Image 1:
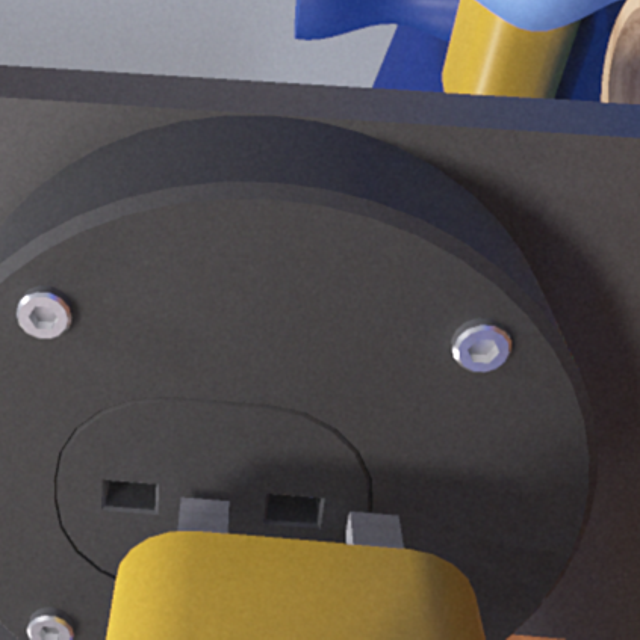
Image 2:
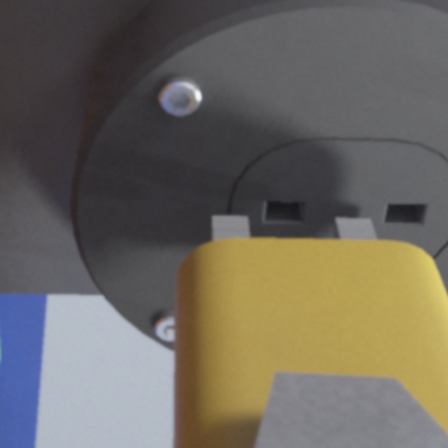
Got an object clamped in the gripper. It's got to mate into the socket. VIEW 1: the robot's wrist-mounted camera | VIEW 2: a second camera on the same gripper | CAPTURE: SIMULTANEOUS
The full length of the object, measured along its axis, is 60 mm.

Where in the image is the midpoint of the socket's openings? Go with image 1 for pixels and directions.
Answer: x=211, y=504
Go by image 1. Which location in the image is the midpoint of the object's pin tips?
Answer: x=287, y=515
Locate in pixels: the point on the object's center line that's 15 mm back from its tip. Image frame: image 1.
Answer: x=290, y=604
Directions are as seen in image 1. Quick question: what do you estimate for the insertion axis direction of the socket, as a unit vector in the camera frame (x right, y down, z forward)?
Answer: [0.08, -0.46, 0.89]
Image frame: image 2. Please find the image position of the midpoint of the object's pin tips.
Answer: x=290, y=223
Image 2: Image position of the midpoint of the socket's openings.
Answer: x=344, y=213
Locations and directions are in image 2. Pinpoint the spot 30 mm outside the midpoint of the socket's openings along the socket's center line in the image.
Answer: x=383, y=355
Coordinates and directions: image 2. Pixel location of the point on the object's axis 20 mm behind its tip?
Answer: x=306, y=312
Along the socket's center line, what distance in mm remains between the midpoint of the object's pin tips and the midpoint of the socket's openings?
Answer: 1.9 mm
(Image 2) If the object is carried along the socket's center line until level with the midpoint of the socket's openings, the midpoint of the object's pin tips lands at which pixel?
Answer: x=288, y=216
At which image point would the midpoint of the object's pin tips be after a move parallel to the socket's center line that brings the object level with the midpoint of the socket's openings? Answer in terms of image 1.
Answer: x=287, y=505
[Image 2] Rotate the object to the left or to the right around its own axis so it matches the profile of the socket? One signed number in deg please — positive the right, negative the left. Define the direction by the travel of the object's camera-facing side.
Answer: 0
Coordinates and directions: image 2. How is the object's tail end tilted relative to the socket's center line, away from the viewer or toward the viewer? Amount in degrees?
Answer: Toward, 1°
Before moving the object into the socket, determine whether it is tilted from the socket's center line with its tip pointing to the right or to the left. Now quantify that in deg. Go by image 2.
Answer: 0°
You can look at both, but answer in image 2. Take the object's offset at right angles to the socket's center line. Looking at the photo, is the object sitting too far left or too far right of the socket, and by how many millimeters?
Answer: Too far left, 10.0 mm
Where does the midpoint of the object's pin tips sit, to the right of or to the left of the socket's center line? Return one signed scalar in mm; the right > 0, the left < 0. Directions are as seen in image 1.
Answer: +10.1
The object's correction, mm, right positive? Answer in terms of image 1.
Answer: -10.1 mm
